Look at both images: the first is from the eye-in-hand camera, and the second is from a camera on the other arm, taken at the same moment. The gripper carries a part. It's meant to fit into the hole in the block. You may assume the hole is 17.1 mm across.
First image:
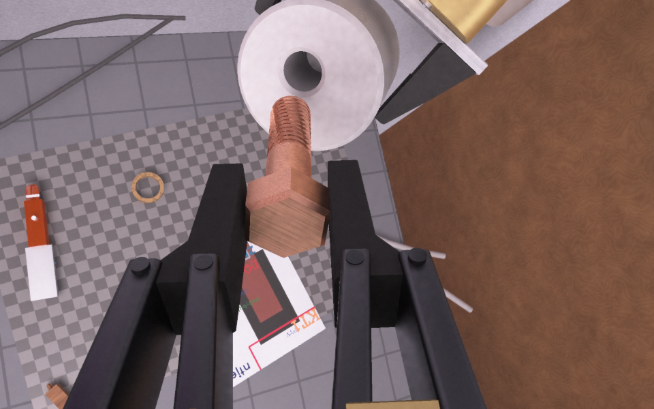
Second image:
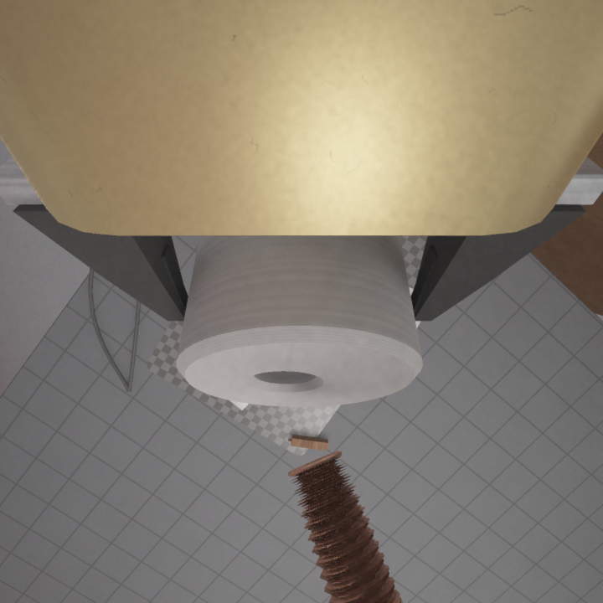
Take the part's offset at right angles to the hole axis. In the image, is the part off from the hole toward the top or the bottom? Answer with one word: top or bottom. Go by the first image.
bottom

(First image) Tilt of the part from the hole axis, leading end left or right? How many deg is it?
16 deg left

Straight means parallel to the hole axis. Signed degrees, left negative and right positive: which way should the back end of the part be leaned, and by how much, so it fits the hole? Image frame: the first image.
-16°

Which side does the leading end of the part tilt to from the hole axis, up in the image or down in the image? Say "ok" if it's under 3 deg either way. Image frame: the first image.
Up

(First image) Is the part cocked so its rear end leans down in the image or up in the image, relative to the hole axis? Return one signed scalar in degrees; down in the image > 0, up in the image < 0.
14

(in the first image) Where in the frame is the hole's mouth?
(301, 72)

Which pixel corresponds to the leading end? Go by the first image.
(290, 112)

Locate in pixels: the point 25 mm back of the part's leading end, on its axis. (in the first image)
(289, 148)

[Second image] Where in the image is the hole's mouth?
(284, 382)

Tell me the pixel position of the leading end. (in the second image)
(314, 461)

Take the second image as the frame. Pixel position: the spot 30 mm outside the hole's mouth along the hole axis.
(282, 513)

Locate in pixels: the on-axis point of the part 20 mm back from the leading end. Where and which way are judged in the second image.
(345, 547)

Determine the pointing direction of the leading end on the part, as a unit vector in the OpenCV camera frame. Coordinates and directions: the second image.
[-0.36, -0.83, 0.44]

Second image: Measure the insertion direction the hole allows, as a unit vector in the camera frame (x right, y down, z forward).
[0.00, -0.88, 0.48]

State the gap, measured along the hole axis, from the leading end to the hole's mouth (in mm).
19

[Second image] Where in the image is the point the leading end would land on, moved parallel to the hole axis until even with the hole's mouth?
(312, 390)

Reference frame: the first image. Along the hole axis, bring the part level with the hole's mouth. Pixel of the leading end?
(303, 99)

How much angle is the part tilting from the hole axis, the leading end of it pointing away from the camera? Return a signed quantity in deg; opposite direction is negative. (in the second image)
-1

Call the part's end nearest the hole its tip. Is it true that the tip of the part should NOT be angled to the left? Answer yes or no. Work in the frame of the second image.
yes
